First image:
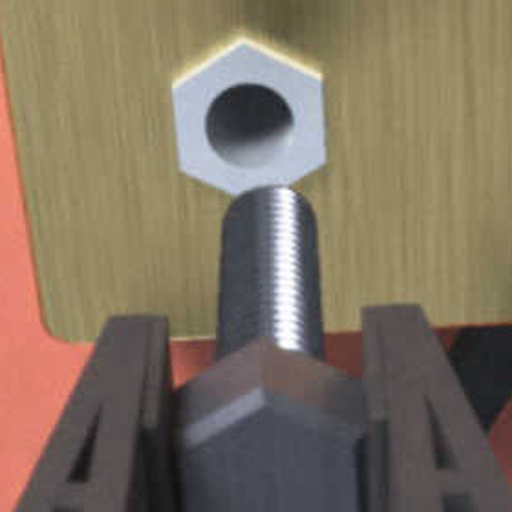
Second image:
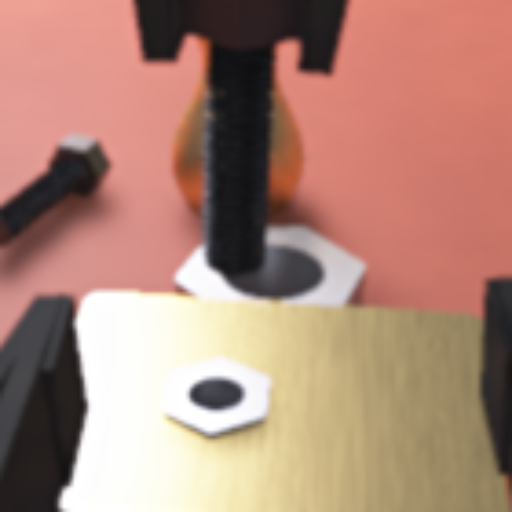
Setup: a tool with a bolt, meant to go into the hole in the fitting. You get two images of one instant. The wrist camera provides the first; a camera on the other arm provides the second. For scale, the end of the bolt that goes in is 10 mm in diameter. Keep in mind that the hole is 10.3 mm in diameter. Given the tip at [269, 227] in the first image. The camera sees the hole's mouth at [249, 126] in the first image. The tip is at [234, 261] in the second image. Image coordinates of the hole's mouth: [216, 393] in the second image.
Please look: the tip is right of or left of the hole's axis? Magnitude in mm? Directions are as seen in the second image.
3 mm right
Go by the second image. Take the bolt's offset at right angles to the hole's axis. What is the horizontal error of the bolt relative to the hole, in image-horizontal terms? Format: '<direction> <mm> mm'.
right 3 mm
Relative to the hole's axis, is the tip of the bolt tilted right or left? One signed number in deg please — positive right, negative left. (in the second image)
-1
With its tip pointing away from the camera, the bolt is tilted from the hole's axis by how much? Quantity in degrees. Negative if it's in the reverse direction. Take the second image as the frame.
1
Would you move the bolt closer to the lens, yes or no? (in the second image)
No
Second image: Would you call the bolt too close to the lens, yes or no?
Yes
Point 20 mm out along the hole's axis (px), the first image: [243, 197]
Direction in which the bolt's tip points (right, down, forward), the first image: [0.00, -0.56, 0.83]
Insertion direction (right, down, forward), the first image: [0.02, -0.55, 0.84]
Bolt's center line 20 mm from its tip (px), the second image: [238, 144]
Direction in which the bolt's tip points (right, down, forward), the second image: [-0.05, 0.76, 0.64]
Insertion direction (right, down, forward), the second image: [-0.03, 0.78, 0.63]
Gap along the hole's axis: 26 mm
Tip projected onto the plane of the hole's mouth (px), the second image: [232, 397]
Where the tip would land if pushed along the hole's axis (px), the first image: [274, 130]
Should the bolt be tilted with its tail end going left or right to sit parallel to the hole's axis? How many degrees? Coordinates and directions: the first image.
1 deg left
